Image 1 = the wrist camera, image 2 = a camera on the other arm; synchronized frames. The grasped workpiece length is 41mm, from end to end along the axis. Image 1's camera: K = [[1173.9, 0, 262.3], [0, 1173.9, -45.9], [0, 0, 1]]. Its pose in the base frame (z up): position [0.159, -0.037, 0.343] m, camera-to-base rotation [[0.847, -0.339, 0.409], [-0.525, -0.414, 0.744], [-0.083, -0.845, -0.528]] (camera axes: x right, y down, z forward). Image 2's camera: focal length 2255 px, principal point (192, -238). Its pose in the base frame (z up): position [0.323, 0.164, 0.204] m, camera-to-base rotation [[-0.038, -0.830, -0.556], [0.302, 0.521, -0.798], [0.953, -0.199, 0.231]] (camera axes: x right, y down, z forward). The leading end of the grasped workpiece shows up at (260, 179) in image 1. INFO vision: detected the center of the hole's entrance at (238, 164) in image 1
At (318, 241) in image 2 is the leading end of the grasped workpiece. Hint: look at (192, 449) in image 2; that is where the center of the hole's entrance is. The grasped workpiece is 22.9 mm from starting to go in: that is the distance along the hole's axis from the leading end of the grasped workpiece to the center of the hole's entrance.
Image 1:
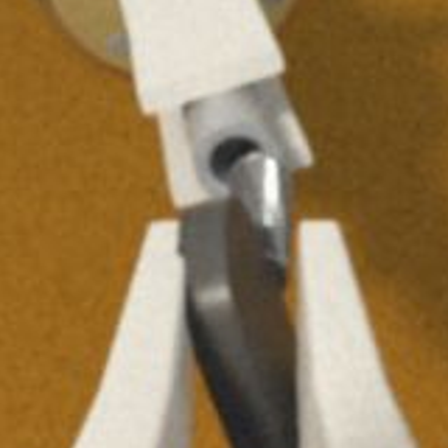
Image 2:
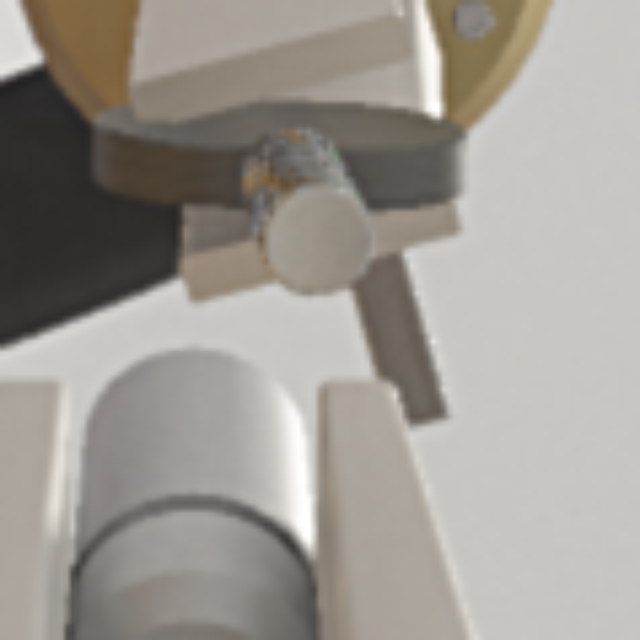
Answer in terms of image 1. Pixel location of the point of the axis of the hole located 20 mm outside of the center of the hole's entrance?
(257, 230)
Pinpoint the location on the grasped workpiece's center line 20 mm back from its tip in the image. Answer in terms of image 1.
(253, 276)
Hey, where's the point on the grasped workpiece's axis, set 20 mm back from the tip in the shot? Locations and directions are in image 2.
(291, 179)
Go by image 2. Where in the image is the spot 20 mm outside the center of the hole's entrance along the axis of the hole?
(192, 293)
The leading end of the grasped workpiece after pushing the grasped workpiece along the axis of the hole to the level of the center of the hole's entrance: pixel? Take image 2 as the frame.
(339, 412)
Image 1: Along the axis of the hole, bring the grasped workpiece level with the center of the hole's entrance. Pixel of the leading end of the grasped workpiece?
(237, 108)
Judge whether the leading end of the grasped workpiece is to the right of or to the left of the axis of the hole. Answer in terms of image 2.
right
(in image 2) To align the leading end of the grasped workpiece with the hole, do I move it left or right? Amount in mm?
8.7 mm left
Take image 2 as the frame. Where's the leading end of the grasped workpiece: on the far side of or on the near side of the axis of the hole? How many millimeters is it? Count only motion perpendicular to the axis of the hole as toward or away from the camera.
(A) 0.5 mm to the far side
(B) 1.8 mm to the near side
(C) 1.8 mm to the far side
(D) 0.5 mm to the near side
B
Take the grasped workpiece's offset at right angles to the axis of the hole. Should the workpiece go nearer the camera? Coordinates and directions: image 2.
No
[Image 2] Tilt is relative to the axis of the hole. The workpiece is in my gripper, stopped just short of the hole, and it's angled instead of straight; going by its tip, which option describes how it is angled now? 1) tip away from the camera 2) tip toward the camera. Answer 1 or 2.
2
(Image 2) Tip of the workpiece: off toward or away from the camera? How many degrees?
Toward, 11.3°
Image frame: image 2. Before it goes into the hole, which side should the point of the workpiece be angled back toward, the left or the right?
It should be angled back toward the left.
